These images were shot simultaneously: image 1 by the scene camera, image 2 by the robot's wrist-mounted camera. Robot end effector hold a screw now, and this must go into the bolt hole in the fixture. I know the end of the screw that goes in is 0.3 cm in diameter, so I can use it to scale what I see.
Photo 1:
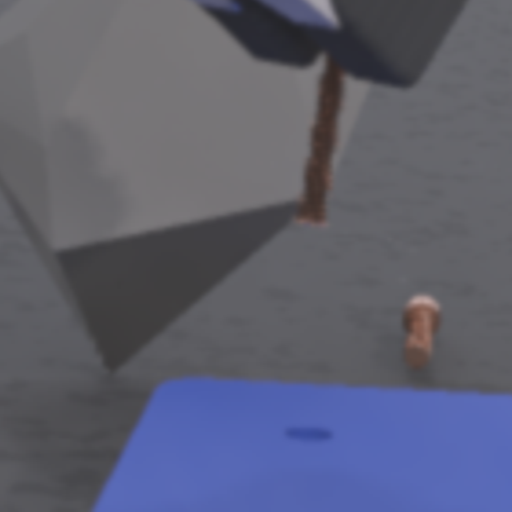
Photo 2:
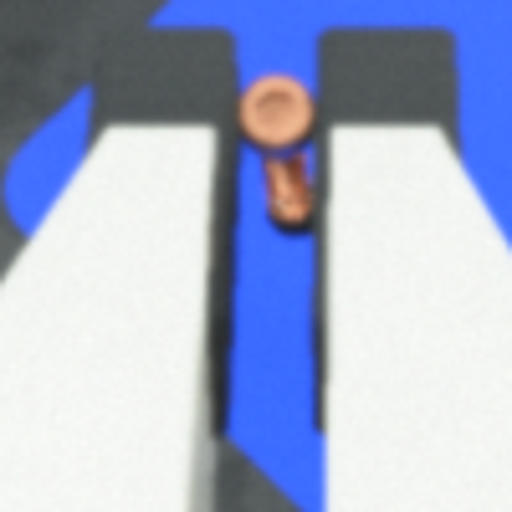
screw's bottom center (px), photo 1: [310, 223]
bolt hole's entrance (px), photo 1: [308, 434]
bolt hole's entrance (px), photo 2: [295, 209]
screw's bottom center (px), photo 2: [289, 198]
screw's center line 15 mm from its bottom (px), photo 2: [280, 138]
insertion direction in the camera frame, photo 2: [0.00, 0.10, 0.99]
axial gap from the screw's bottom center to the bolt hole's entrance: 19 mm
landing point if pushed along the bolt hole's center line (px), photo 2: [295, 220]
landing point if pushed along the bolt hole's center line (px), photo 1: [301, 435]

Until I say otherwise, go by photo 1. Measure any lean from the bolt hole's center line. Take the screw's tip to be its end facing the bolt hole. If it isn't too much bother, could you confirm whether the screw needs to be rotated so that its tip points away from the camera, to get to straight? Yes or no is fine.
Yes

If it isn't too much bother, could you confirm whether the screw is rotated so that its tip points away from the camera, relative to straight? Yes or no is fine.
No

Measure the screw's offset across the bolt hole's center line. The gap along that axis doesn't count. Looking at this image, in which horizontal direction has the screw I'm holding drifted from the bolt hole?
To the left.

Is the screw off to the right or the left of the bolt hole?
It's off to the left.

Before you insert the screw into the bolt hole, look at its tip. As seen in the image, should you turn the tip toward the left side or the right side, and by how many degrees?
The right side, 6.7 degrees

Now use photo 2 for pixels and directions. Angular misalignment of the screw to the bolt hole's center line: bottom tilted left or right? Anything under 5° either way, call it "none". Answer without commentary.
none
